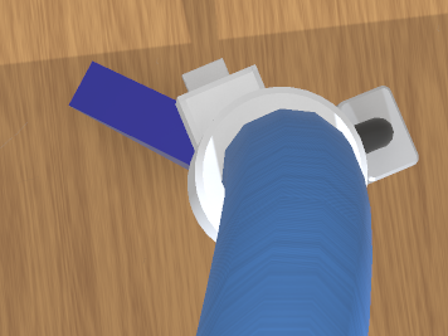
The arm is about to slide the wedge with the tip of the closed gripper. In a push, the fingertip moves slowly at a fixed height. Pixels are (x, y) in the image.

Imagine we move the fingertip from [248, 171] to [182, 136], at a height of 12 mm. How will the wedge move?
It slides along with almost no turn.
